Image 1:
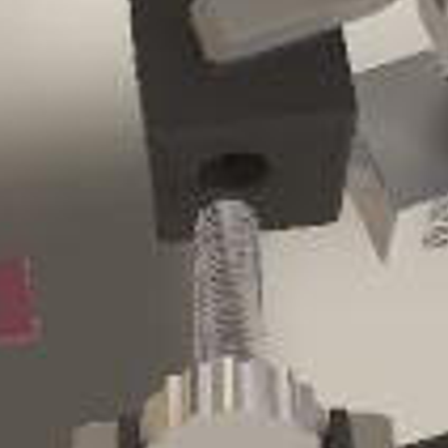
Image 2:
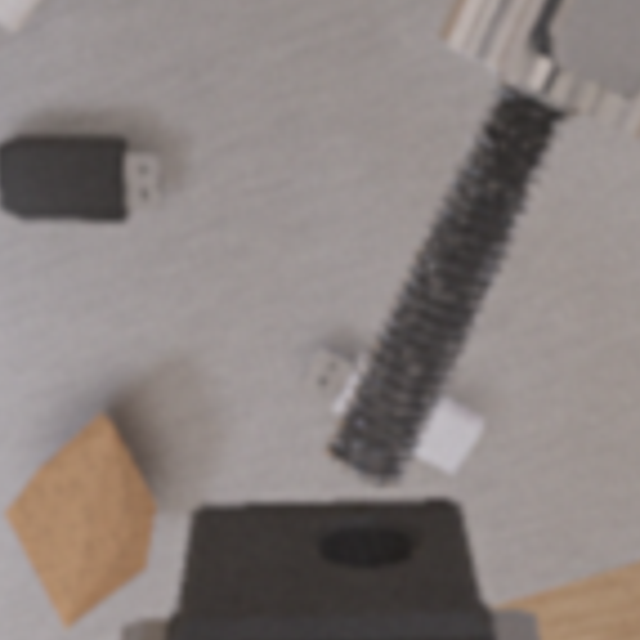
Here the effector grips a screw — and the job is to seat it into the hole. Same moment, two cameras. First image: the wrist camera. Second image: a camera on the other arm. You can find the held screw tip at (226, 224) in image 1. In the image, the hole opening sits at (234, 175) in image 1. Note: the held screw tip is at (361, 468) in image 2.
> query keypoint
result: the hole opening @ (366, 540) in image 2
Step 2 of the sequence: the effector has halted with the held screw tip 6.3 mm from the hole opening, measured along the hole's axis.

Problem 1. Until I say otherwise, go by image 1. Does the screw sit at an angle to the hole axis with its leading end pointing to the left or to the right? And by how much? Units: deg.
4 degrees right
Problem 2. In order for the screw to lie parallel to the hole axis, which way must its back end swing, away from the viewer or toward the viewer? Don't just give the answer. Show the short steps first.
If it were straight, the screw would be seen about 61° from end-on
It's seen about 36° from end-on
Its back end leans 61 - 36 = 25° toward the viewer, so its leading end points away from the viewer
Answer: Away
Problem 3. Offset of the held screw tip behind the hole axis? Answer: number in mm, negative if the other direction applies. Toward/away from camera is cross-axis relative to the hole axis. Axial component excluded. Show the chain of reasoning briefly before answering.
Image 1: leading end at (226, 224), hole at (234, 175)
Image 2: leading end at (361, 468), hole at (366, 540)
Let g be the gap along the axis, d the offset away from image 1's camera, and s the offset to the right in image 1
s ≈ -1.9 mm
In image 1 it looks 5.5 mm out along the axis: 0.86 g + 0.51 d = 5.5
In image 2 it looks -0.4 mm across the axis (right is positive): -0.99 d + 0.11 s = -0.4
Solving: g = 6.3 mm, d = 0.2 mm
Answer: +0.2
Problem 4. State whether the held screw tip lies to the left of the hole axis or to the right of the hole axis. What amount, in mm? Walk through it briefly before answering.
Leading end at (226, 224), hole at (234, 175)
Gap along the axis ≈ 6.3 mm
Pushed straight in, it lands at (219, 179)
Its miss has a component of 15.3 px to the left
Scale that way ≈ 8.12 px/mm
Offset = 15.3 / 8.12 = 1.9 mm
Answer: 1.9 mm left
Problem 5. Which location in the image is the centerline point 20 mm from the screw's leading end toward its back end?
(230, 332)
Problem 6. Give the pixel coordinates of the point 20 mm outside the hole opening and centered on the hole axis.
(257, 324)
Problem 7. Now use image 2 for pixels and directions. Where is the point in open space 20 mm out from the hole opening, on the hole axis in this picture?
(364, 327)
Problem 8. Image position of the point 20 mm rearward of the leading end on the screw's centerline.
(458, 261)
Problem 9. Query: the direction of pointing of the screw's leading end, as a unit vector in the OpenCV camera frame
[-0.42, 0.84, 0.35]
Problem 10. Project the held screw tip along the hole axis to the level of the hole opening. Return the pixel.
(362, 531)
